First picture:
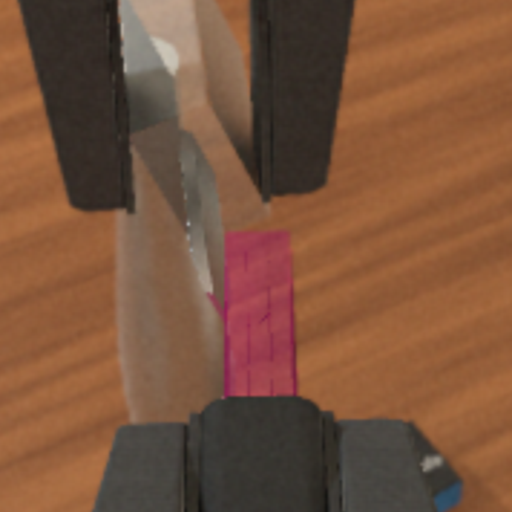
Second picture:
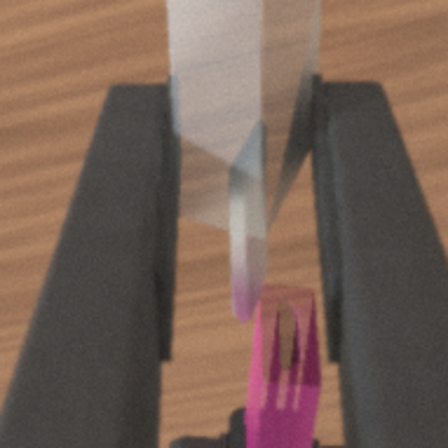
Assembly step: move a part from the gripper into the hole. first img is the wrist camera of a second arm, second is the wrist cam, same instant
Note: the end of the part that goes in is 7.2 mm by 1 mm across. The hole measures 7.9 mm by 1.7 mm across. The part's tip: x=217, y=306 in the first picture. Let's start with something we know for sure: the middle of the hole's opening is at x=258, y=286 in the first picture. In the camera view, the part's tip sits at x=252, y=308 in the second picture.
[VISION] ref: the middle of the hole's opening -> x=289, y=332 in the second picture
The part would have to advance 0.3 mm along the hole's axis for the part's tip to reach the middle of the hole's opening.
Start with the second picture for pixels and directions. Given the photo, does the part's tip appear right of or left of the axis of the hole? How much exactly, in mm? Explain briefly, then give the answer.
Tip at x=252, y=308, hole at x=289, y=332
Gap along the axis ≈ 0.3 mm
Pushed straight in, it lands at x=252, y=310
Its miss has a component of 39.5 px left
Scale that way ≈ 11.45 px/mm
Offset = 39.5 / 11.45 = 3.4 mm
So: left, 3.4 mm

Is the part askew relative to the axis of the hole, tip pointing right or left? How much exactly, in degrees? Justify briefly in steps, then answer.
Tip at x=252, y=308
30 mm back along its center line: x=248, y=29
If it were straight, that would be at x=283, y=27
The difference has a component of 34.8 px left
At about 12.99 px/mm, that's 34.8 / 12.99 = 2.7 mm
Its tail end leans asin(2.7 / 30) = 5° that way, so its tip points right
So: right, 5 degrees

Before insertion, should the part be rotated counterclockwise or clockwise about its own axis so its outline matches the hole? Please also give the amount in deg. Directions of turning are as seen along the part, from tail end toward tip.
counterclockwise, 21 degrees

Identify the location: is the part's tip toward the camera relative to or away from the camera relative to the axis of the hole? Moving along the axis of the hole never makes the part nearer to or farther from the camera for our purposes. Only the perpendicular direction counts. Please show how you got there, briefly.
The second picture: tip at x=252, y=308, hole at x=289, y=332
The first picture: tip at x=217, y=306, hole at x=258, y=286
Let g be the gap along the axis, d the offset away from the second picture's camera, and s the offset to the right in the second picture
s ≈ -3.5 mm
In the second picture it looks 1.5 mm out along the axis: 0.69 g + 0.73 d + 0.02 s = 1.5
In the first picture it looks -1.5 mm out along the axis: 0.68 g - 0.72 d + 0.09 s = -1.5
Solving: g = 0.3 mm, d = 1.9 mm
So: away

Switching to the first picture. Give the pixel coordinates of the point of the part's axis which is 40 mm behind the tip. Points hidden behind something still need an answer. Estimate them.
x=181, y=16

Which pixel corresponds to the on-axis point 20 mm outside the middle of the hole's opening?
x=254, y=126

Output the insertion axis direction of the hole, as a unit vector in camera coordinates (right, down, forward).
[-0.01, 0.65, -0.76]

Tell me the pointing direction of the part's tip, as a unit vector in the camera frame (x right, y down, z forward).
[0.08, 0.66, -0.75]

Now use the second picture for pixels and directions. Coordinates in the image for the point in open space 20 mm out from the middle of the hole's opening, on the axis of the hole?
x=313, y=153

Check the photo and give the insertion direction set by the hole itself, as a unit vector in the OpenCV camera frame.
[-0.04, 0.87, 0.49]

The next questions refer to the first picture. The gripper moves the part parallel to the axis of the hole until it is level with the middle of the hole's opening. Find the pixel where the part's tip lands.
x=217, y=308

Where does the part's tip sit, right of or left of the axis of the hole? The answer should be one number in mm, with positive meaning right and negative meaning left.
-3.2

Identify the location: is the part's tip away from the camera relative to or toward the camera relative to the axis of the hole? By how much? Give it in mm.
away, 2.3 mm

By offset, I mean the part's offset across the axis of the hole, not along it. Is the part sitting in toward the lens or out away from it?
out
